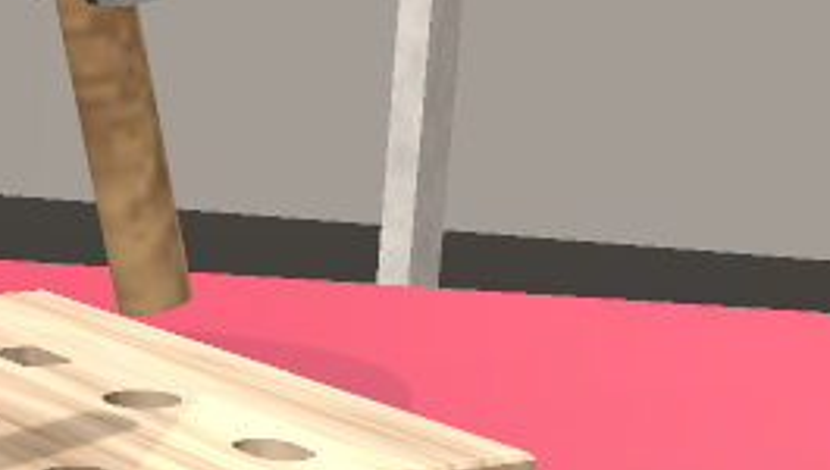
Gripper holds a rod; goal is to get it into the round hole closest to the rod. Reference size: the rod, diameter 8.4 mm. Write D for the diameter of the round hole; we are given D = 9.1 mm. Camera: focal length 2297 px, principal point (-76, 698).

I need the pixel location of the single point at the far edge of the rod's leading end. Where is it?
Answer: (155, 292)
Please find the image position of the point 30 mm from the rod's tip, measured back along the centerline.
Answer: (102, 33)
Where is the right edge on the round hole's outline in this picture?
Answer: (182, 400)
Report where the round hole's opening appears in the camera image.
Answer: (142, 399)
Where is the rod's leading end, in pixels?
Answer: (155, 303)
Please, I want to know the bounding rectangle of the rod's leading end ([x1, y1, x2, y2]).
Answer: [118, 290, 192, 316]
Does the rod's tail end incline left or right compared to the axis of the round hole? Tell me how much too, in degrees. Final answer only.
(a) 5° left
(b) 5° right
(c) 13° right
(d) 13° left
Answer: d
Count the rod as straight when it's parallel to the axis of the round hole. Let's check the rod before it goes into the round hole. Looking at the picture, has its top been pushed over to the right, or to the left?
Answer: Left
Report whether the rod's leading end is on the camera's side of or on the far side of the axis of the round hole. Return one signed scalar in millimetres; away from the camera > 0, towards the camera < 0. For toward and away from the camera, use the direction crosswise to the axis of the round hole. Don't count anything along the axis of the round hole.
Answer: -0.9
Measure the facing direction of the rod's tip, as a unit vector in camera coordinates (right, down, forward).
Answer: [0.23, 0.88, 0.41]
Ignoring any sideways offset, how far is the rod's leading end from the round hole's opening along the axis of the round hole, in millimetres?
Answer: 11.2 mm
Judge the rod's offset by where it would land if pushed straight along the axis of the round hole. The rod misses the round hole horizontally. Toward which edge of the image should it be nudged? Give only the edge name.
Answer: left
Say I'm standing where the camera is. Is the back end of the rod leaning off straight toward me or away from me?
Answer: Toward
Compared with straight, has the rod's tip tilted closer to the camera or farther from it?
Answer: Farther from the camera.
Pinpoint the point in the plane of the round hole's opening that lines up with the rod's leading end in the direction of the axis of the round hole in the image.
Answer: (151, 401)
